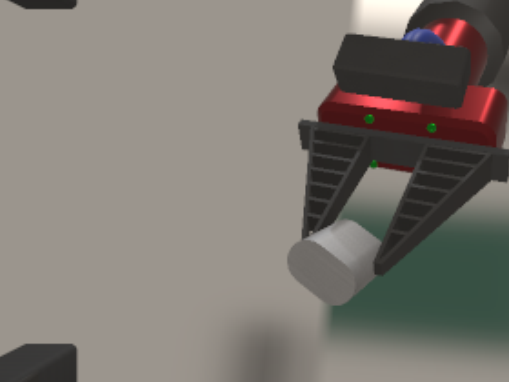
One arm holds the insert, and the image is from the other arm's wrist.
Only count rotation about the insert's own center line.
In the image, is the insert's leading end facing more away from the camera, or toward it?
Toward
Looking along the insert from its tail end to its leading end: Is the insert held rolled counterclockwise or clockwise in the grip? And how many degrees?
Counterclockwise, 27°
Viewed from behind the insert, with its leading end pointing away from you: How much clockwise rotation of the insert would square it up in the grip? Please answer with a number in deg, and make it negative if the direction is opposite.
+27
